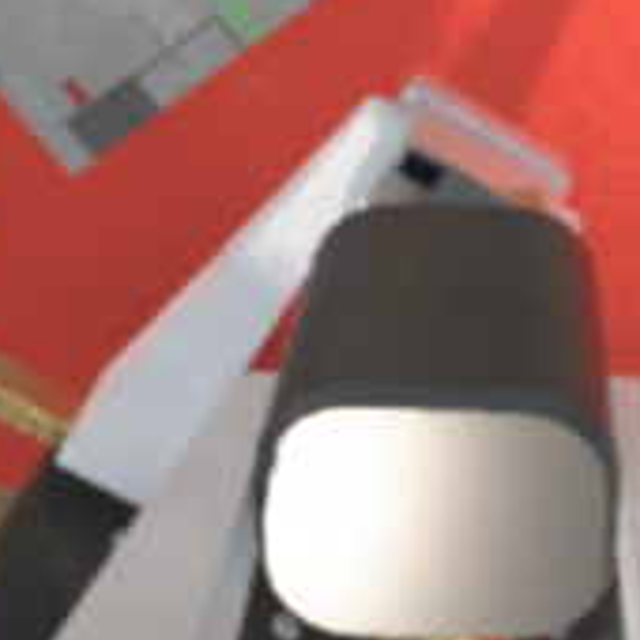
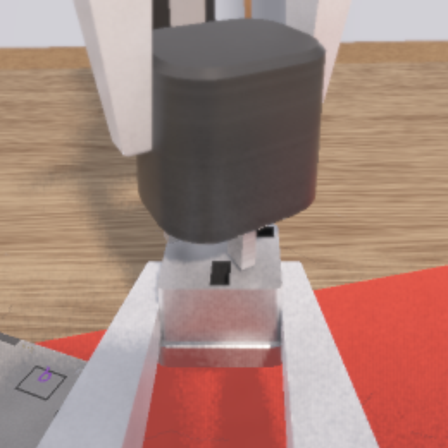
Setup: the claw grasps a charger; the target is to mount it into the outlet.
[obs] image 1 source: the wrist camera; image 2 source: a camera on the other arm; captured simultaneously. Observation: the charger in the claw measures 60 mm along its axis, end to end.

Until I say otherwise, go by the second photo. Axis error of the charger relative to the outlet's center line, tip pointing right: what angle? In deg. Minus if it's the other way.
-1.1
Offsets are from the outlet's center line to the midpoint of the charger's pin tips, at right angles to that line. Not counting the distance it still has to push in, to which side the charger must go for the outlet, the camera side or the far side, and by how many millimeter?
To the camera side, 1.9 mm.
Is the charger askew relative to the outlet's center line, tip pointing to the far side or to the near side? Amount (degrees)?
far side, 0.4°
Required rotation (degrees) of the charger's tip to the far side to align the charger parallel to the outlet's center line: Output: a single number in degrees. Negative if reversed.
-0.4
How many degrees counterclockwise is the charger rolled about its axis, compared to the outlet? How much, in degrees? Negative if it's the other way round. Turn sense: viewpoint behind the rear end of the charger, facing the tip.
+31.7
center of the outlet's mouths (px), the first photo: (446, 244)
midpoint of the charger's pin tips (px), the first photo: (458, 245)
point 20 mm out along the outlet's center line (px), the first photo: (437, 315)
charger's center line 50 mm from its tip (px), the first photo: (440, 466)
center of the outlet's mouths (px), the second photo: (222, 253)
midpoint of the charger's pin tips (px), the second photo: (227, 243)
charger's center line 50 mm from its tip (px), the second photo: (228, 76)
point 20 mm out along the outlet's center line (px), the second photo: (220, 191)
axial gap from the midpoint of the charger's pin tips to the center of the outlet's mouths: 0.17 cm
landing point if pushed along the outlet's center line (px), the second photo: (227, 248)
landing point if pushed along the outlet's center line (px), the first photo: (458, 239)
